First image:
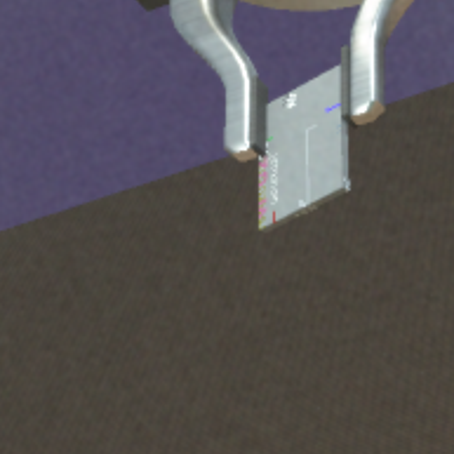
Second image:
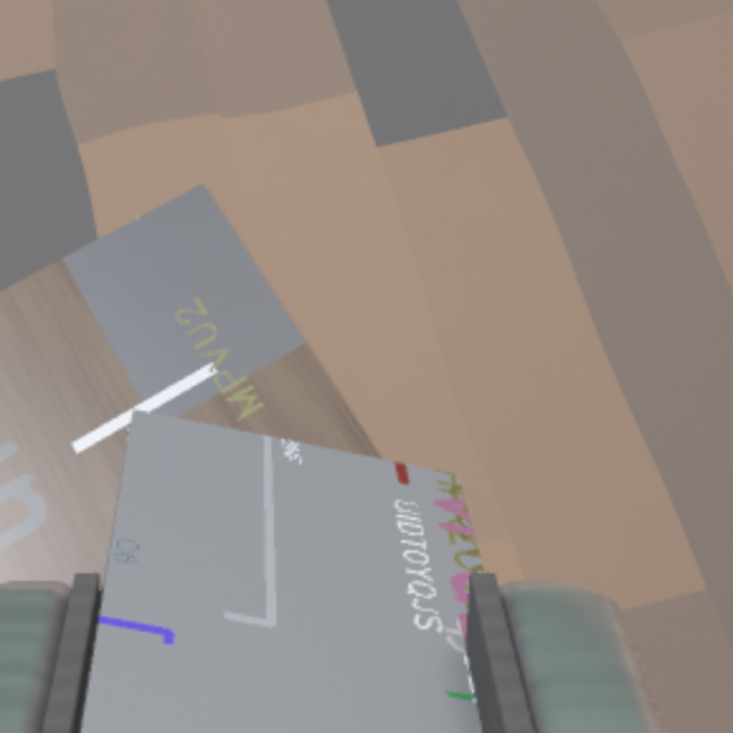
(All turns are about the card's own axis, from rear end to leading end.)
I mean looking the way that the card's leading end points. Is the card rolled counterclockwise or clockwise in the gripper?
Clockwise

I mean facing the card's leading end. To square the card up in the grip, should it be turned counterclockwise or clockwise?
Clockwise

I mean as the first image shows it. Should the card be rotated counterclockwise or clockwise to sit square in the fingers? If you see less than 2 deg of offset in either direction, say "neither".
Clockwise

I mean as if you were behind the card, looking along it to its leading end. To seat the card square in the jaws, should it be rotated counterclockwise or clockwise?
Counterclockwise
